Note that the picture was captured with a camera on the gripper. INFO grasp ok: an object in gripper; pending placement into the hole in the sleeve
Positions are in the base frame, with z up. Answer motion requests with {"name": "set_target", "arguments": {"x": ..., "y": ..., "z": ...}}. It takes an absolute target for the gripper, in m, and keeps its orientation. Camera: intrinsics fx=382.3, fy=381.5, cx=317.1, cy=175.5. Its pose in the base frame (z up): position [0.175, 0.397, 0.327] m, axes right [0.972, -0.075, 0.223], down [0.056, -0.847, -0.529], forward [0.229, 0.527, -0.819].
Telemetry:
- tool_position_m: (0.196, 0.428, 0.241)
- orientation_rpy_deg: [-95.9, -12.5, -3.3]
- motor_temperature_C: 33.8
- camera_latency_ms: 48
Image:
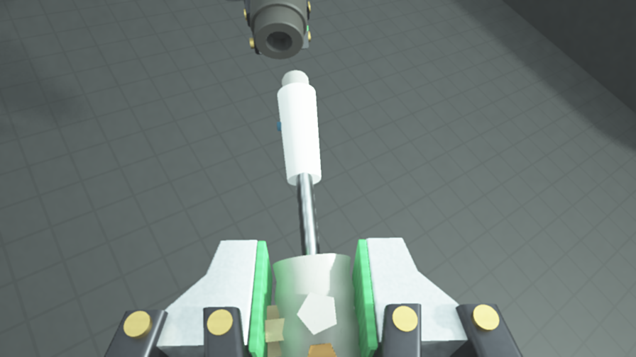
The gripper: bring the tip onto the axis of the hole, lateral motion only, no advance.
{"name": "set_target", "arguments": {"x": 0.192, "y": 0.428, "z": 0.237}}
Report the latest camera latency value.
48 ms
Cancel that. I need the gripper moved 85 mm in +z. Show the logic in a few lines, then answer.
Now at (0.196, 0.428, 0.241)
Move by (0.000, 0.000, 0.085)
x: 0.196 + 0.000 = 0.196
y: 0.428 + 0.000 = 0.428
z: 0.241 + 0.085 = 0.326
So: {"name": "set_target", "arguments": {"x": 0.196, "y": 0.428, "z": 0.326}}
